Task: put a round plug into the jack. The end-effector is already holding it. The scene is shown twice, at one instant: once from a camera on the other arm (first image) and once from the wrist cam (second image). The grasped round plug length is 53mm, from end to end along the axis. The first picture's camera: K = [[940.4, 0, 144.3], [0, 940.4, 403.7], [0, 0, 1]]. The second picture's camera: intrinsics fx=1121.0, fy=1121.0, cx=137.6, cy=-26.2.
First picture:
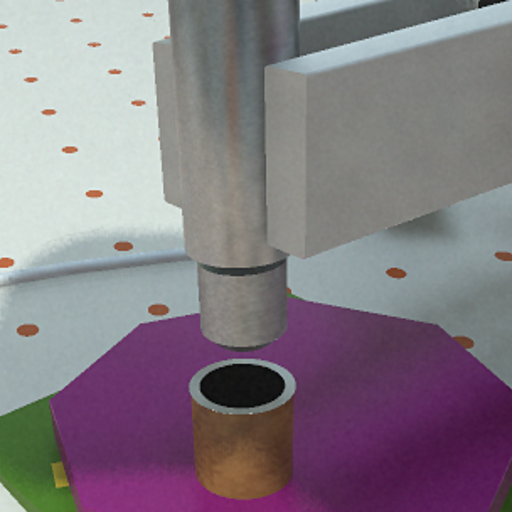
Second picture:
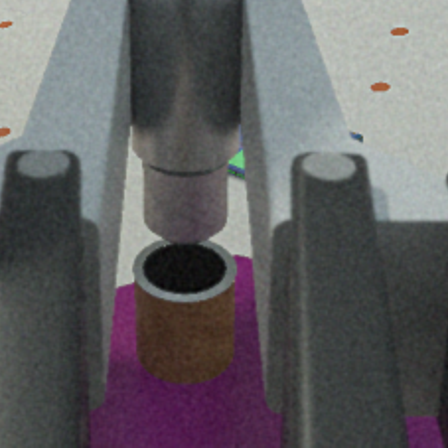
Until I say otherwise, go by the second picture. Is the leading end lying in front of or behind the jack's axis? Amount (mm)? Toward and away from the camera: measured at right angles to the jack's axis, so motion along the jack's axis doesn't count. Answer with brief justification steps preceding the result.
The second picture: leading end at [185, 227], jack at [184, 267]
The first picture: leading end at [244, 337], jack at [242, 385]
Let g be the gap along the axis, d the offset away from the second picture's camera, and s the offset to the right in the second picture
s ≈ 0.2 mm
In the second picture it looks 5.6 mm out along the axis: 0.8 g + 0.6 d = 5.6
In the first picture it looks 6.8 mm out along the axis: 0.85 g - 0.33 d + 0.4 s = 6.8
Solving: g = 7.6 mm, d = -0.8 mm
Final answer: 0.8 mm in front

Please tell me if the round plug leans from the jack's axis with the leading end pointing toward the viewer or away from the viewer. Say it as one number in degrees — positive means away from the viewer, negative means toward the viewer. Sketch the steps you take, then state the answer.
Leading end at [185, 227]
30 mm back along its center line: [185, 38]
If it were straight, that would be at [184, 39]
The difference has a component of 0.8 px away from the viewer
At about 3.27 px/mm, that's 0.8 / 3.27 = 0.2 mm
Its back end leans asin(0.2 / 30) = 0° that way
Final answer: 0
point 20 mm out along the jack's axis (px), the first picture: [239, 257]
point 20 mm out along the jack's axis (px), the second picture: [183, 150]
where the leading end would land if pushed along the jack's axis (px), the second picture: [185, 270]
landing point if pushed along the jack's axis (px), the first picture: [245, 383]

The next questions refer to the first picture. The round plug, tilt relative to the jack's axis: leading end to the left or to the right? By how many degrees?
1° right

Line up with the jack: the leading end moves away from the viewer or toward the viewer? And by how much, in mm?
0.6 mm toward
